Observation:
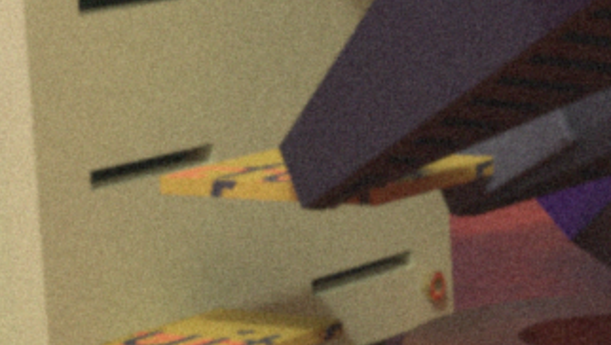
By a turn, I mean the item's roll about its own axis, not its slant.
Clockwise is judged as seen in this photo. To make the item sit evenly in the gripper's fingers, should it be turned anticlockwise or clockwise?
Clockwise

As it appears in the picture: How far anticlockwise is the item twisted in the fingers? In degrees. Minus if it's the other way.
+10.7

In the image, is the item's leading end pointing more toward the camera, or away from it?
Away

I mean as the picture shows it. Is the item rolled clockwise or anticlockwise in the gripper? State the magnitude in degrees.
10.7° anticlockwise

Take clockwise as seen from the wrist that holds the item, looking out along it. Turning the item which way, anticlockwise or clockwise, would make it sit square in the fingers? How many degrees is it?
10.7° clockwise
